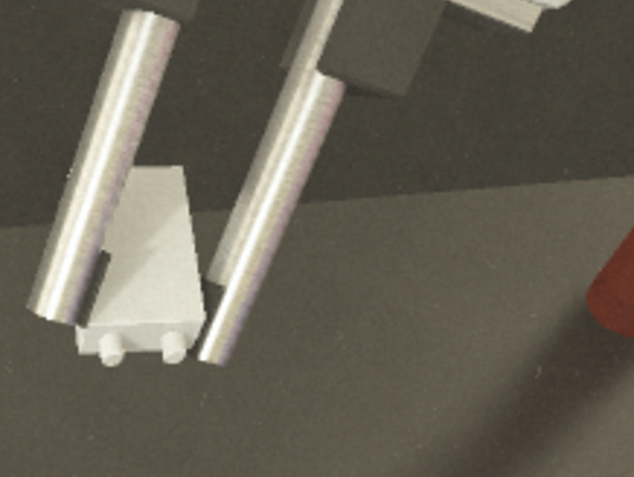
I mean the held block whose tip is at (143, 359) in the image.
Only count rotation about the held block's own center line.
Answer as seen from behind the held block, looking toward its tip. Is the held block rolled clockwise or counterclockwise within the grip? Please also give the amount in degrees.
clockwise, 18°
